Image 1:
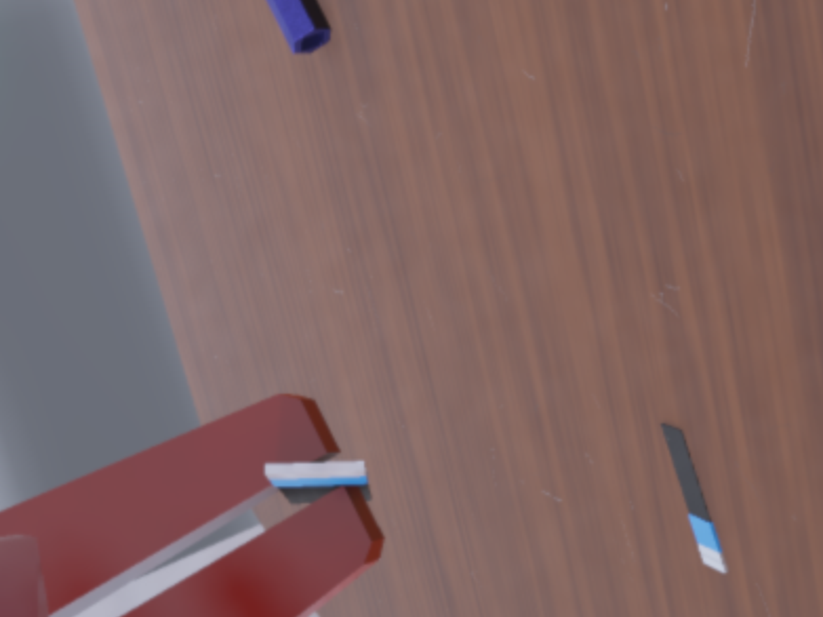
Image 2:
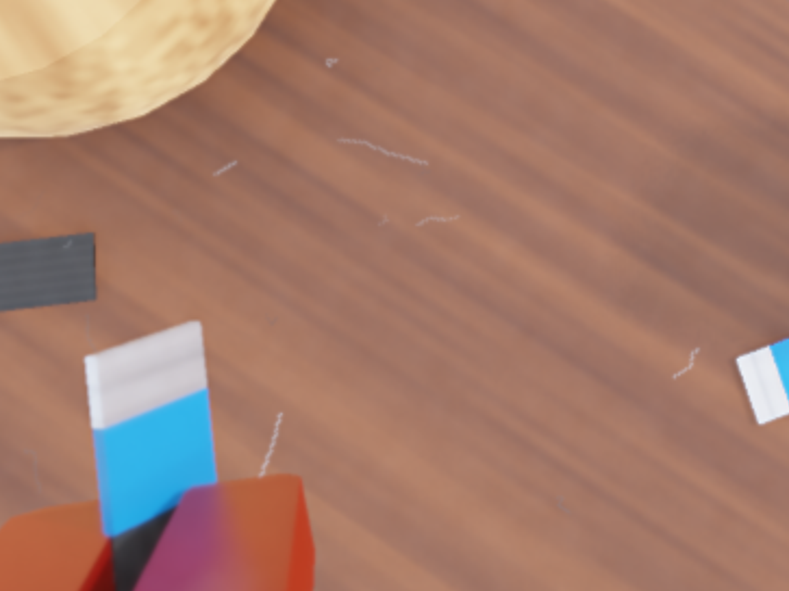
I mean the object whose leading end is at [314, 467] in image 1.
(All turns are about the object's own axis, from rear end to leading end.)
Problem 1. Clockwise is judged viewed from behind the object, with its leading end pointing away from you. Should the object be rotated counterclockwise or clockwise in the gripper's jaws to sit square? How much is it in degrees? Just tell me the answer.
26.7 degrees clockwise
